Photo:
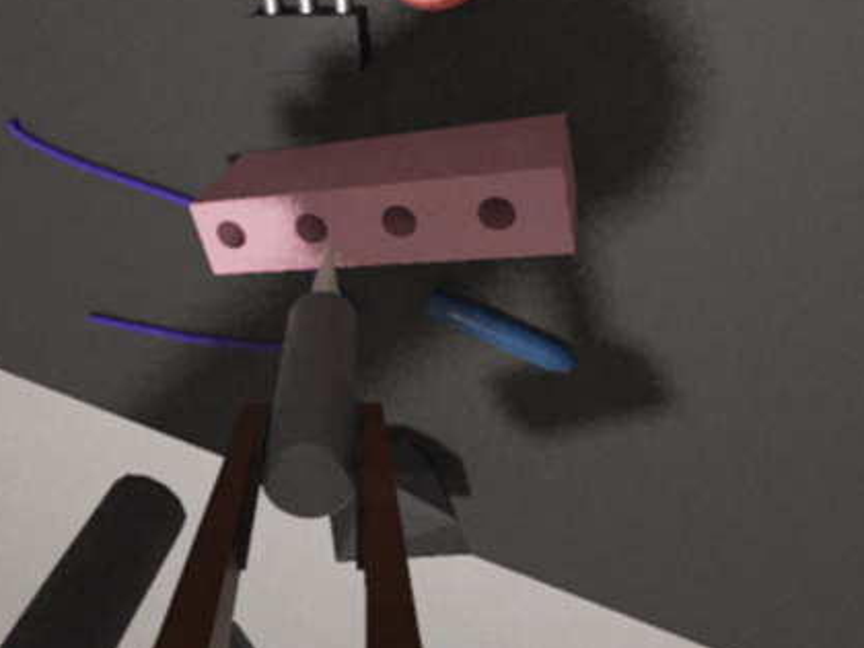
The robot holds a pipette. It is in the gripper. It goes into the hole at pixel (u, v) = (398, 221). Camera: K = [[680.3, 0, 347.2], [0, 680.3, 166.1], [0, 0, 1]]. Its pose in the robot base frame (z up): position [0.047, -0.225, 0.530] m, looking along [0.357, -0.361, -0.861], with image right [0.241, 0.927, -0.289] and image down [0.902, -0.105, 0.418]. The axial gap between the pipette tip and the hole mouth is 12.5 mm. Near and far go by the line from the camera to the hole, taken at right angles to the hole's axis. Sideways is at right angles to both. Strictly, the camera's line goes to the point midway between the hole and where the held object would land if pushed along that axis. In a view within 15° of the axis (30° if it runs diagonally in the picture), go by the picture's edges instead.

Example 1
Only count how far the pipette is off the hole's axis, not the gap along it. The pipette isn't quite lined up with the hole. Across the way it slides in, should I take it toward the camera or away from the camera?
toward
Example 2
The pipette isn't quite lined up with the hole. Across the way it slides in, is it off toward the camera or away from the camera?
away
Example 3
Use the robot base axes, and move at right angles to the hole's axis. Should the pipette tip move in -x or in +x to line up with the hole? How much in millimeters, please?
-x, 1 mm
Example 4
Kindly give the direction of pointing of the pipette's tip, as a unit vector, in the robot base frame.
[0.04, -0.29, -0.96]
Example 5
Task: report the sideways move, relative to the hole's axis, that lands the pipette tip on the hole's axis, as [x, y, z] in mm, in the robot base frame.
[-0.7, 18.5, 0.0]
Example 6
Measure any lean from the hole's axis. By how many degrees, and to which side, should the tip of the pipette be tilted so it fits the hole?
12° to the right
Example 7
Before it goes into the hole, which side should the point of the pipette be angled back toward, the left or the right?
It should be angled back toward the right.
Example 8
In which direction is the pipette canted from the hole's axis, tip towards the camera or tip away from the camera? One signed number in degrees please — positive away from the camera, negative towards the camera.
12
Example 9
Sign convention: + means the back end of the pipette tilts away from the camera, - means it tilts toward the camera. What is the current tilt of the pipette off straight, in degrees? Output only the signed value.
-12
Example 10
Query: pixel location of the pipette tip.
(328, 249)
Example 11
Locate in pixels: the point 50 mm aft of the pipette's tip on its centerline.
(319, 352)
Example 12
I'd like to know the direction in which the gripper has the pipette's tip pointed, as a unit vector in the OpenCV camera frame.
[0.01, -0.33, 0.94]
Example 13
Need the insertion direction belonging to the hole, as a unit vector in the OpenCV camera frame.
[0.29, -0.42, 0.86]
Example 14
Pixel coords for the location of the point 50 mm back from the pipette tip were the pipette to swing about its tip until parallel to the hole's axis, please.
(259, 365)
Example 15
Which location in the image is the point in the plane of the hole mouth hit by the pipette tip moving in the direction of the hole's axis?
(341, 228)
